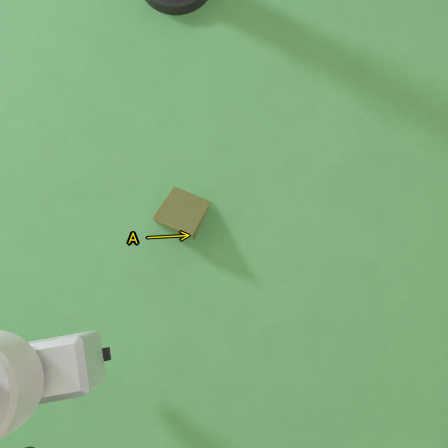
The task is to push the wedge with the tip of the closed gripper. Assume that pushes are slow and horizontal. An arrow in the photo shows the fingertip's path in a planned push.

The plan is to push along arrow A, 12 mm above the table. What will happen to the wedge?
It slides, and turns counterclockwise by about 20° (seen from above).
